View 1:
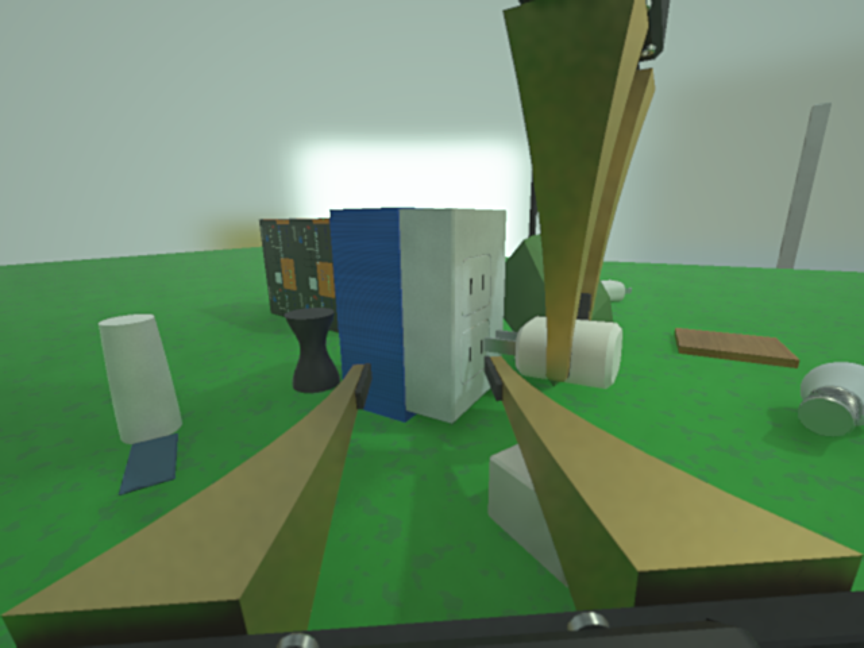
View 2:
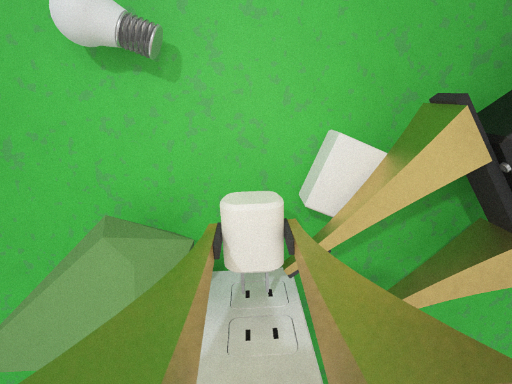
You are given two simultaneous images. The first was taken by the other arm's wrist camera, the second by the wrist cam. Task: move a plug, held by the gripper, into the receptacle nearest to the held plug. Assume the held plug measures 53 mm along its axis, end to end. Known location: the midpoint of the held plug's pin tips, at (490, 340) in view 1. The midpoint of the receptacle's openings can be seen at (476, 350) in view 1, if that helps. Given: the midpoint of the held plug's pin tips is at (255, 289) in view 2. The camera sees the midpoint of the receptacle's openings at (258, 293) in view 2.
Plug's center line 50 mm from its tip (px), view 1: (609, 354)
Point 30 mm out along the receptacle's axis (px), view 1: (540, 361)
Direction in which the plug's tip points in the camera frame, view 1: [-0.85, -0.09, 0.52]
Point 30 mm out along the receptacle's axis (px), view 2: (256, 244)
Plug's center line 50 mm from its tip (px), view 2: (251, 202)
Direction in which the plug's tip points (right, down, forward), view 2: [0.03, 0.94, 0.33]
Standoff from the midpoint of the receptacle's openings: 6.2 mm
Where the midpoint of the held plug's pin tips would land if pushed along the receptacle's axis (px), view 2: (255, 299)
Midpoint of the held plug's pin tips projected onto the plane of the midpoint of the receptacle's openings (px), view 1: (477, 338)
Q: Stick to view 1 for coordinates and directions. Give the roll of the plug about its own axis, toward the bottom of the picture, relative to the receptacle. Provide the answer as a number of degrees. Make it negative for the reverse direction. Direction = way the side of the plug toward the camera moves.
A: -0.1
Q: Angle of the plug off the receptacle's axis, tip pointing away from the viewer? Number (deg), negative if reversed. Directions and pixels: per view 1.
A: 1.5
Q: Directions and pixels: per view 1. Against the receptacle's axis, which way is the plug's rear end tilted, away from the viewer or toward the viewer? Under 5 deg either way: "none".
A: none
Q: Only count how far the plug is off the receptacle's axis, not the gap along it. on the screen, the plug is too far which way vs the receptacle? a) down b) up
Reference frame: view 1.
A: b
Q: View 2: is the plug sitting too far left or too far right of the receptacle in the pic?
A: too far left
